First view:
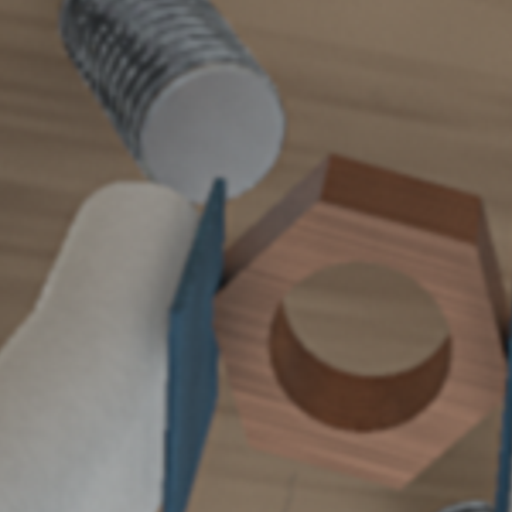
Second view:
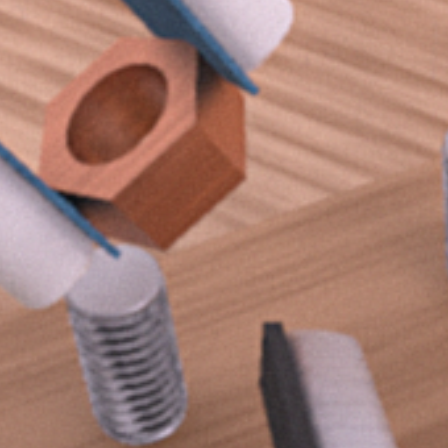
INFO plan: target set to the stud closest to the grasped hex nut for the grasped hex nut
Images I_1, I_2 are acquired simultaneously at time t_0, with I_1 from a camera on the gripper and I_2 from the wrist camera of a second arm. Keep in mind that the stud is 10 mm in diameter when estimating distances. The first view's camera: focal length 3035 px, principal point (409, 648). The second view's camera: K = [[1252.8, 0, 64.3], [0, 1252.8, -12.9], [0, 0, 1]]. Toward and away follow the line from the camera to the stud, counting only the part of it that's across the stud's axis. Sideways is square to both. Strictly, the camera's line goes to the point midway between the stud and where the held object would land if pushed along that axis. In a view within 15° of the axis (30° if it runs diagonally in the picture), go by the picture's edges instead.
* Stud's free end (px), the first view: (214, 137)
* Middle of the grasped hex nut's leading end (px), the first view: (370, 293)
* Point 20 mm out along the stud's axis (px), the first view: (325, 294)
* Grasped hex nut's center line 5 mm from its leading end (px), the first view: (364, 325)
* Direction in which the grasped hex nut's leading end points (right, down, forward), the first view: [0.06, -0.48, 0.88]
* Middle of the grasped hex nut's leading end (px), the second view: (169, 167)
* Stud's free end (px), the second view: (112, 278)
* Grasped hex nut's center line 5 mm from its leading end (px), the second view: (138, 135)
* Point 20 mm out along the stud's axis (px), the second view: (75, 113)
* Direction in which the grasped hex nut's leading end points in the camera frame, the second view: [0.58, 0.62, 0.52]
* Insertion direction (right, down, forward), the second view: [0.18, 0.84, 0.51]
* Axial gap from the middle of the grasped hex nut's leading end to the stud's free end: 13.1 mm
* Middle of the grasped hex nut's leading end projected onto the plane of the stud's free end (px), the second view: (188, 273)
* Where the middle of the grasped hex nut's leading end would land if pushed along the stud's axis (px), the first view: (298, 193)

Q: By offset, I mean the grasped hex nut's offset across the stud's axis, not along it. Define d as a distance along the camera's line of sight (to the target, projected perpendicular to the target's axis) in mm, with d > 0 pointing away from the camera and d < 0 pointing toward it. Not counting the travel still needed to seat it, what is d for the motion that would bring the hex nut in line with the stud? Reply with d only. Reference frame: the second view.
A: 1.3

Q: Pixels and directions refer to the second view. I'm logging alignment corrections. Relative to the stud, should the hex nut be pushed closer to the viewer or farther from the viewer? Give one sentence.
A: It should be pushed farther from the viewer.

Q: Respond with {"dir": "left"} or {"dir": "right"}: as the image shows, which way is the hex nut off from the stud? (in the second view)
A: {"dir": "right"}

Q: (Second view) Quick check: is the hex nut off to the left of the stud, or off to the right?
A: It's off to the right.

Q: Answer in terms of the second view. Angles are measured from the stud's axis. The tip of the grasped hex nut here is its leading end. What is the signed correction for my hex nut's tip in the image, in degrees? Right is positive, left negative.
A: -26°

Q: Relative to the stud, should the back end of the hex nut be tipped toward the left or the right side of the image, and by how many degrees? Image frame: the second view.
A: Toward the right side, 26 degrees

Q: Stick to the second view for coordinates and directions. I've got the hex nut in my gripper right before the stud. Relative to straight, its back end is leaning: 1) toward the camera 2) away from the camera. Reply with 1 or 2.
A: 1

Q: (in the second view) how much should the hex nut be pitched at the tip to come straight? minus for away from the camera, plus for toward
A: +5°

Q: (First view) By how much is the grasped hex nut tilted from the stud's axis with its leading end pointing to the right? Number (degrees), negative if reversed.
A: 16
